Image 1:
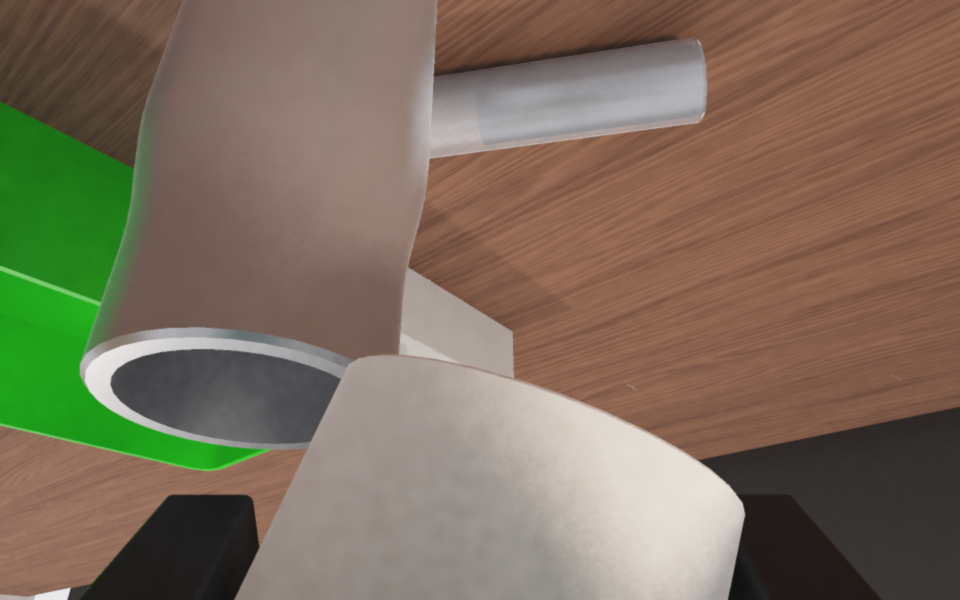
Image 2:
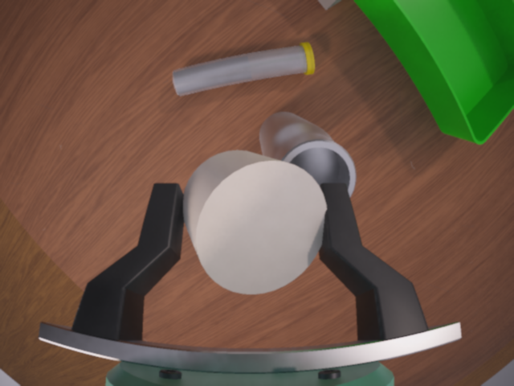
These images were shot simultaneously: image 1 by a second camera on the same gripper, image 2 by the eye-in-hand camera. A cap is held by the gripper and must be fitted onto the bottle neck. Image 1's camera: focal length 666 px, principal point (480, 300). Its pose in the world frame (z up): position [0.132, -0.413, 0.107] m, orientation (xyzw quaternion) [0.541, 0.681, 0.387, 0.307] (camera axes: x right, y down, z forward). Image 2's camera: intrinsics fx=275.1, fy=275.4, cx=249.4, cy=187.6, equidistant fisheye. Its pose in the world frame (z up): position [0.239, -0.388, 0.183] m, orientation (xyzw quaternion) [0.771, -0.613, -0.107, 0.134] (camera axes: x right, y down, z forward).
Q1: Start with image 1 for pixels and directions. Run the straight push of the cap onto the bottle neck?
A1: No. Swing the cap's rear end 19.5° right and 9.3° towards the camera, pivoting on its leading end. Move the cap 32.0 mm left and 11.8 mm away from the camera. Then push it straight on.
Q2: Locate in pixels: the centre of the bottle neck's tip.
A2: (245, 403)
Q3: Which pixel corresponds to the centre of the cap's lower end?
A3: (532, 449)
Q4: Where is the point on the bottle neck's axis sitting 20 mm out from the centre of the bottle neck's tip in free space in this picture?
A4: (211, 584)
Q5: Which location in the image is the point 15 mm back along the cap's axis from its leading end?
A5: (482, 595)
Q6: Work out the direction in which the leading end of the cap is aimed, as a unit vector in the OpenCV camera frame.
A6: [0.35, -0.85, 0.39]
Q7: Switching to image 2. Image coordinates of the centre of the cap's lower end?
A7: (235, 204)
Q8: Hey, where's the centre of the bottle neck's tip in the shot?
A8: (317, 181)
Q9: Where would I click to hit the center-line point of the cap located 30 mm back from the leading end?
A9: (267, 232)
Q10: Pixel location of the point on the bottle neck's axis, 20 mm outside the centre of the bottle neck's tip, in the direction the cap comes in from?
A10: (330, 200)
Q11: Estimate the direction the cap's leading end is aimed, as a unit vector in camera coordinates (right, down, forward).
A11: [-0.35, -0.22, 0.91]
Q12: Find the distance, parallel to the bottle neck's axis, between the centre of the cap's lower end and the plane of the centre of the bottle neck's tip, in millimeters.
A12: 7.8 mm
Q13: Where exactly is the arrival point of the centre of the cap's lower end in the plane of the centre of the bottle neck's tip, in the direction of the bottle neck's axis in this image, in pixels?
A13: (236, 196)
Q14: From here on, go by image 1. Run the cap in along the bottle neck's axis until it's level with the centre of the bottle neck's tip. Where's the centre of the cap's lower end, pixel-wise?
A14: (529, 380)
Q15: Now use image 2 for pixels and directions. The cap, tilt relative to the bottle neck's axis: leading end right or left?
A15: Left
